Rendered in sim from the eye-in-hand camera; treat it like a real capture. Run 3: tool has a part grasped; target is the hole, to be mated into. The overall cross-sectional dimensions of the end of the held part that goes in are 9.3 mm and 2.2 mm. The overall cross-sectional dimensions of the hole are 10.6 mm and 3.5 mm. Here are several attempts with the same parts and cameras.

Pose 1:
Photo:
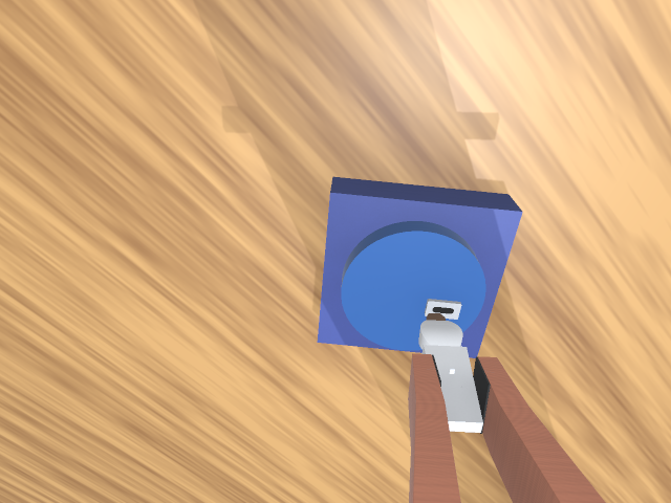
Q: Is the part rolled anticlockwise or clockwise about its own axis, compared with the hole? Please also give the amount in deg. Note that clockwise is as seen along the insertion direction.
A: 4° anticlockwise
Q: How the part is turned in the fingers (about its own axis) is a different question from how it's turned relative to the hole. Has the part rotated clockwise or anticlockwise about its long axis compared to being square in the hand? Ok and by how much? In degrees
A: 0°
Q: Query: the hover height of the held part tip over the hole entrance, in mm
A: 2.4

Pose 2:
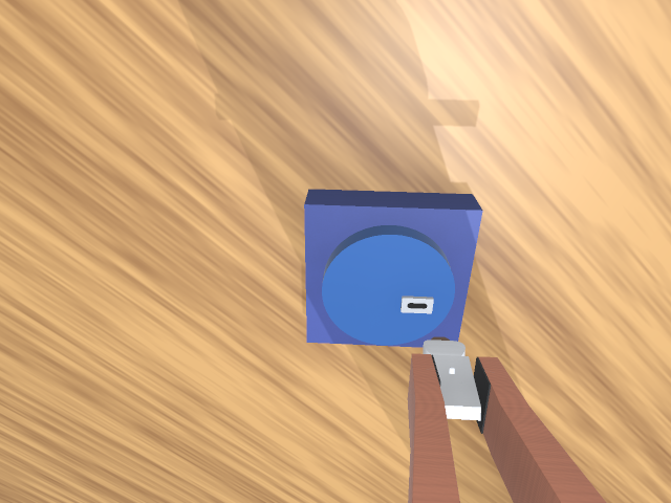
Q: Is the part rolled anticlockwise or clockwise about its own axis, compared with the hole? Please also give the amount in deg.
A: 3° anticlockwise
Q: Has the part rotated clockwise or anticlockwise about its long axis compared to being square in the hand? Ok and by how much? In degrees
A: 2° anticlockwise
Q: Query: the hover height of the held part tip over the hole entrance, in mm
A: 19.6

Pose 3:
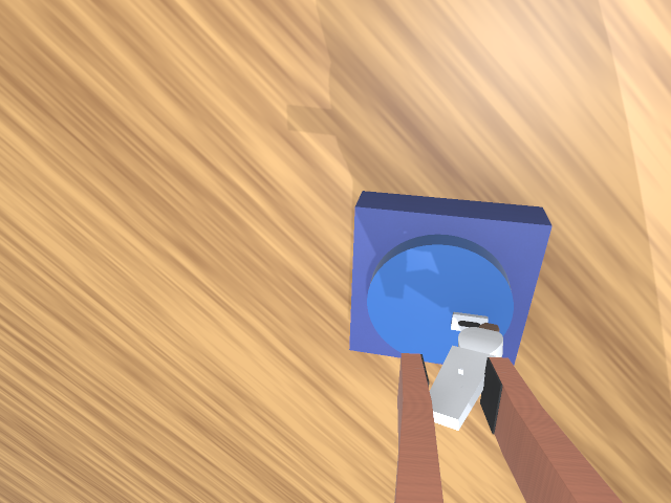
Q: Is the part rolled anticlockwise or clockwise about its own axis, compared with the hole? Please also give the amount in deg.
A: 9° anticlockwise
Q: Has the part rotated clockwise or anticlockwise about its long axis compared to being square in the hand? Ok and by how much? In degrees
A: 9° anticlockwise
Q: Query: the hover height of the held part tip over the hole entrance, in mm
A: 3.1

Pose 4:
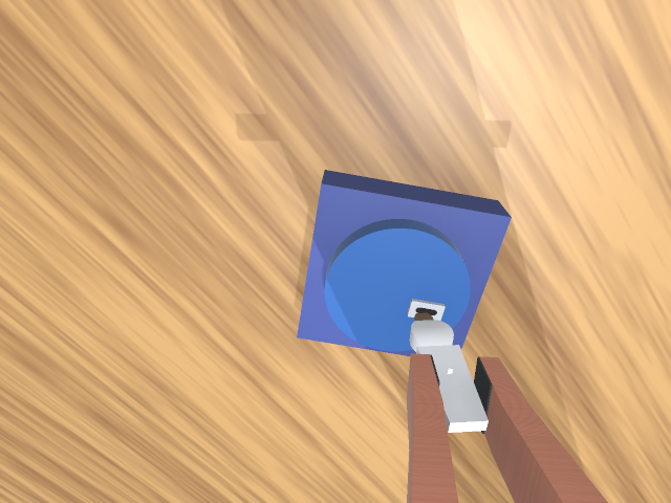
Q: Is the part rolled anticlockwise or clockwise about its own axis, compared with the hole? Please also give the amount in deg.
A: 9° anticlockwise
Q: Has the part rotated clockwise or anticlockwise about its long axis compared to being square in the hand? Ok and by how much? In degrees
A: 0°
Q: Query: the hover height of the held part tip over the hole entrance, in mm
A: 0.6

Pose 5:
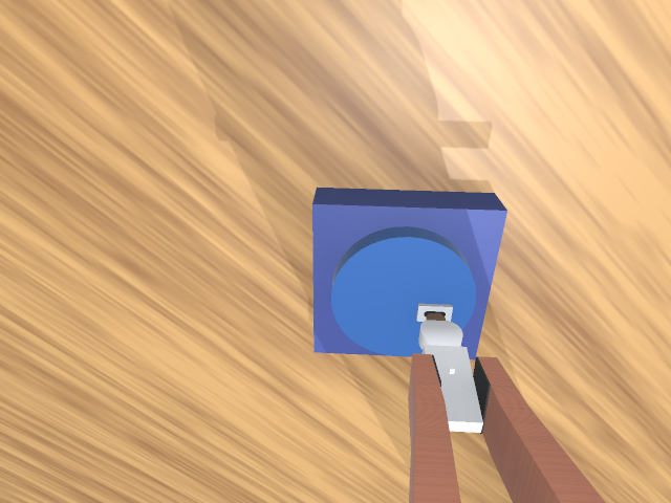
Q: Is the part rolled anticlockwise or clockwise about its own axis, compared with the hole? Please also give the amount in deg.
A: 0°
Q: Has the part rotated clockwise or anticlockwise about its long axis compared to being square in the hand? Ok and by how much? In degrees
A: 0°
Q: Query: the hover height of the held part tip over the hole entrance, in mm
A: 0.2
